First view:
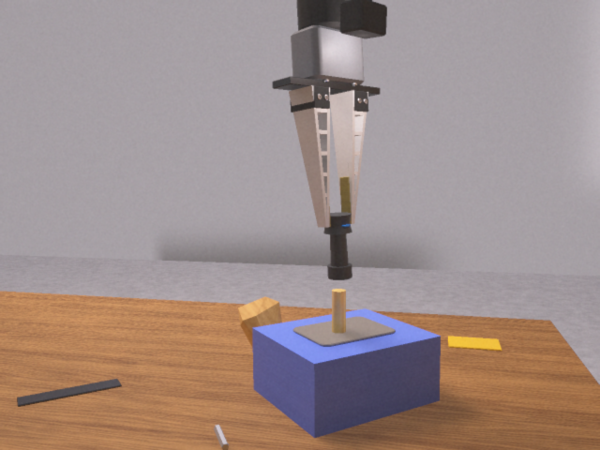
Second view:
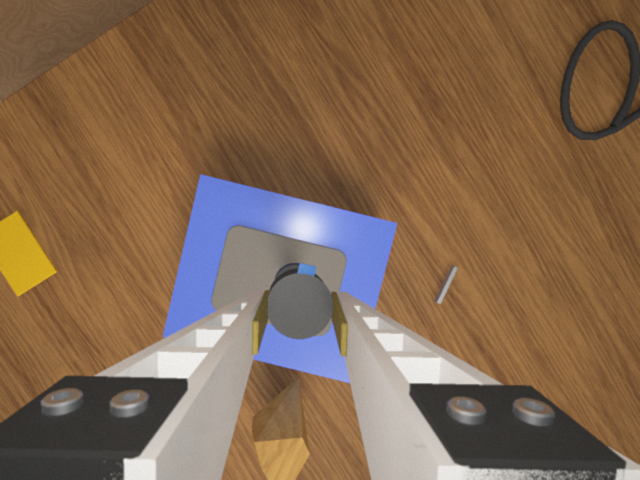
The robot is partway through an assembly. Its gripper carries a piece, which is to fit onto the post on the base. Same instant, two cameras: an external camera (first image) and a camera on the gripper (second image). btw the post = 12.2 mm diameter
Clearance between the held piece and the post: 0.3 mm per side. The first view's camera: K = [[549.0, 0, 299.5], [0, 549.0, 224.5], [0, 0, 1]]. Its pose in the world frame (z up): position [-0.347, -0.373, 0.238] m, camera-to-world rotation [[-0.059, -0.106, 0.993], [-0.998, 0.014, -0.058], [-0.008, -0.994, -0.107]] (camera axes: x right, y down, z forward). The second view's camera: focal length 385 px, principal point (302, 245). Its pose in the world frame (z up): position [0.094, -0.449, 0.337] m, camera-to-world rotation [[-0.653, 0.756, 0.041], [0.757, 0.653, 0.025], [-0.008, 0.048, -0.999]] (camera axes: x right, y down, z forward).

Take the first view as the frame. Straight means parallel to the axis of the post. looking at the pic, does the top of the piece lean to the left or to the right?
left

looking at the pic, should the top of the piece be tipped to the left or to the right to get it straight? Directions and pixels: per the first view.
right

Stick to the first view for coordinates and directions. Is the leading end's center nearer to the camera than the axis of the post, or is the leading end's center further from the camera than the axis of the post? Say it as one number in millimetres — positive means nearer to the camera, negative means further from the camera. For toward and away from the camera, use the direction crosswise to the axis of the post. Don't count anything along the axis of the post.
5.6

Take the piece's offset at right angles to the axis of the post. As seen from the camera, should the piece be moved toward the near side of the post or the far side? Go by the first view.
far

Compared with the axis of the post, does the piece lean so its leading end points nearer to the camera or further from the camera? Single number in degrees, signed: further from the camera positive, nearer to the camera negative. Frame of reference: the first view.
2

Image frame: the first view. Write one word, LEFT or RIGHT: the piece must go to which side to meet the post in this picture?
LEFT

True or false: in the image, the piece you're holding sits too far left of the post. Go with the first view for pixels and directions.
False
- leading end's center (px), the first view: (340, 277)
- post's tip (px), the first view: (338, 290)
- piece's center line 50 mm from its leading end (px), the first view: (337, 220)
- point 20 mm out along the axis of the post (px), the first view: (338, 267)
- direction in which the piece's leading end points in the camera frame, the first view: [0.06, 0.99, 0.15]
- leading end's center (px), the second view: (294, 283)
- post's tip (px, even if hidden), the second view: (289, 288)
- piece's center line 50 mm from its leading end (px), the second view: (299, 303)
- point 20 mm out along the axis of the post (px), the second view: (287, 294)
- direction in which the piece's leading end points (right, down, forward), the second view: [-0.06, -0.06, 1.00]
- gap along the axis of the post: 12.6 mm
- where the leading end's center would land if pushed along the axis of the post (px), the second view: (295, 279)
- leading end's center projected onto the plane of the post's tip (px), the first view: (340, 291)

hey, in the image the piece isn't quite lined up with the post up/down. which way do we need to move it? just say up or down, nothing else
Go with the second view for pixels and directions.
down

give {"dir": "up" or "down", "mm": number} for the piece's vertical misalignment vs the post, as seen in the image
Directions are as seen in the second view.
{"dir": "up", "mm": 4.6}
